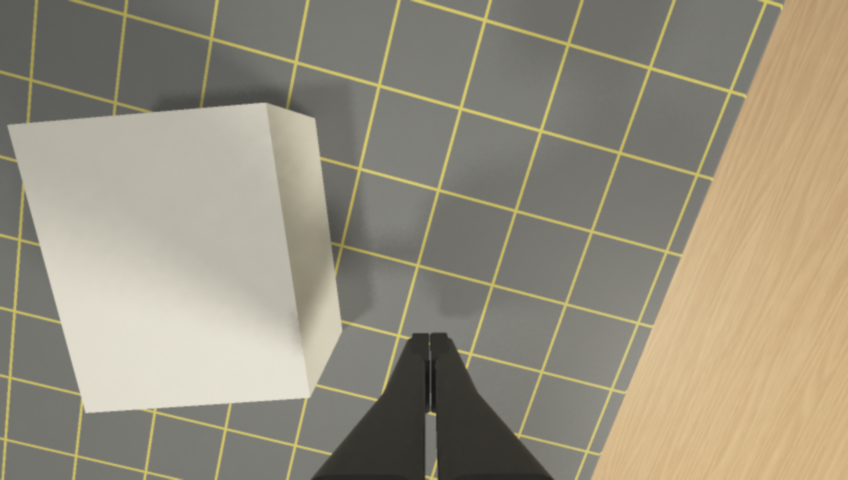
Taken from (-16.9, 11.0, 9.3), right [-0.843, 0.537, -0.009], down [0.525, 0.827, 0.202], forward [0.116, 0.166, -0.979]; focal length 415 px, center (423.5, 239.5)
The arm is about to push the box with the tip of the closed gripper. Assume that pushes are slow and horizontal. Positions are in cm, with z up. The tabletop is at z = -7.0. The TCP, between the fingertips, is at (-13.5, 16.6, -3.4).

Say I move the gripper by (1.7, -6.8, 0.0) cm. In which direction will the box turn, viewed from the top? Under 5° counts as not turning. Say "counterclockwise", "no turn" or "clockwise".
counterclockwise
